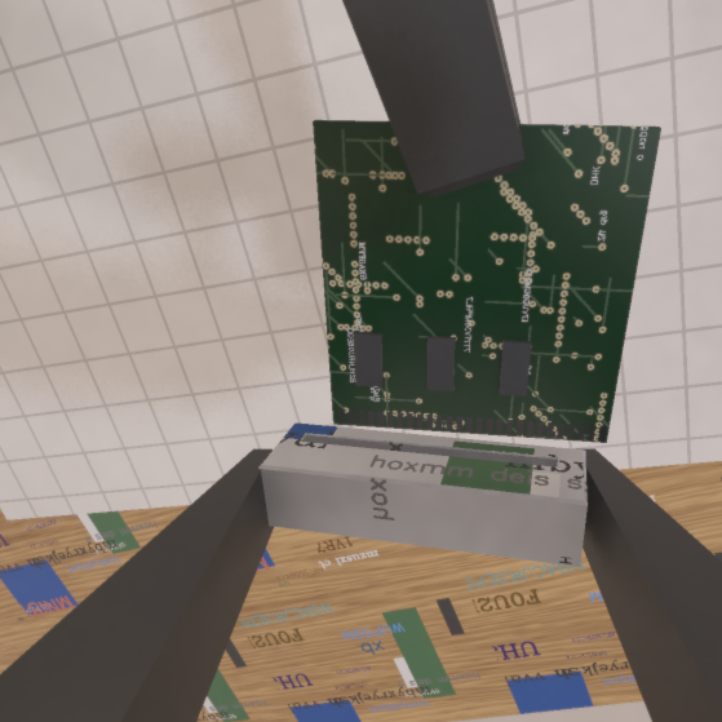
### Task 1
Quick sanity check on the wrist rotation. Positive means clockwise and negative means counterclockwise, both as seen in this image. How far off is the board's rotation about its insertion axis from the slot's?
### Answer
-6°

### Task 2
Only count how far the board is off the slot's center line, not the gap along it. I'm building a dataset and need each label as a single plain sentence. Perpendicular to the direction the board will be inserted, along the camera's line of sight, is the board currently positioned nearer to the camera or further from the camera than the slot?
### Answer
It is positioned nearer to the camera.

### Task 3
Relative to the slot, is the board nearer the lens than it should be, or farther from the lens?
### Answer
Nearer

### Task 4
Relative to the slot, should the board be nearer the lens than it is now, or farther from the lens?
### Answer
Farther

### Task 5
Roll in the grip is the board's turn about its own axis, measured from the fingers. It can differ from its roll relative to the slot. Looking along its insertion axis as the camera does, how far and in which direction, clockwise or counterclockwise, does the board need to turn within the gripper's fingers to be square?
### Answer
It needs to turn 4° clockwise in the fingers.

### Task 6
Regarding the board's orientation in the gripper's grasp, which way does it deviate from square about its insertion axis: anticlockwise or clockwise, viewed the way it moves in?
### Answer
Anticlockwise

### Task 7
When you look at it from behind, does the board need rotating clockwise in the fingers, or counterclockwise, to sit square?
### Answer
clockwise

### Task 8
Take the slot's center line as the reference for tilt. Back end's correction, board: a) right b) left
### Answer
b

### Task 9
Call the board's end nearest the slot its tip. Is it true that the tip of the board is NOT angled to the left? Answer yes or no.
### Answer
no

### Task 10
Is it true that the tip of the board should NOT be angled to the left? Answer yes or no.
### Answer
yes

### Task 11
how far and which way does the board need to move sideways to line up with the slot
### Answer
8.9 mm left

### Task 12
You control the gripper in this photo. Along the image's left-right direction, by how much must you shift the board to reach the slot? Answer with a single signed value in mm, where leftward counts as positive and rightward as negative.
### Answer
+8.9 mm
